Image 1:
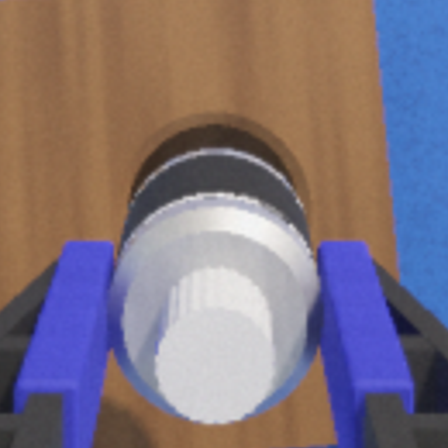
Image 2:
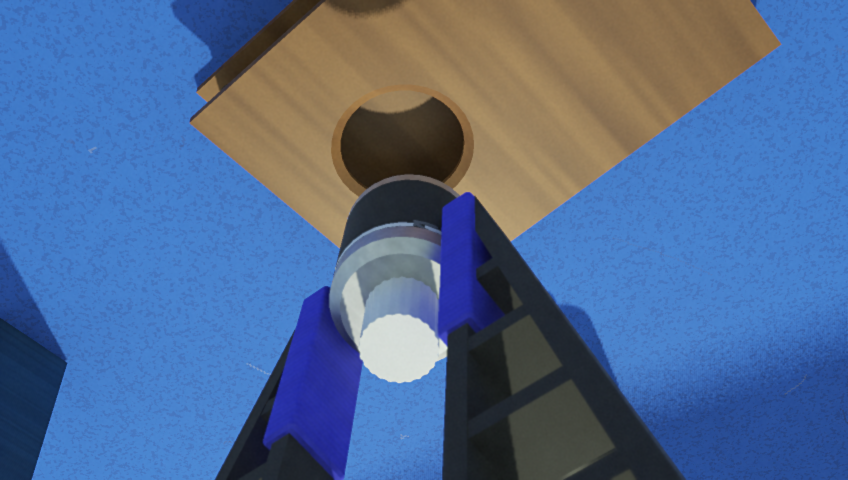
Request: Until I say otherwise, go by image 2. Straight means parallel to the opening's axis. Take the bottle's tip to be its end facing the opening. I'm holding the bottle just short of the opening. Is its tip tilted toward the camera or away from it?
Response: Away from the camera.

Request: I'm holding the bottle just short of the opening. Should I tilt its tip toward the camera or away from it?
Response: Toward the camera.

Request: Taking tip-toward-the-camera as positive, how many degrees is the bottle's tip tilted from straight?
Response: -10.4 degrees

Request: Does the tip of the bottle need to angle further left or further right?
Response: Further left
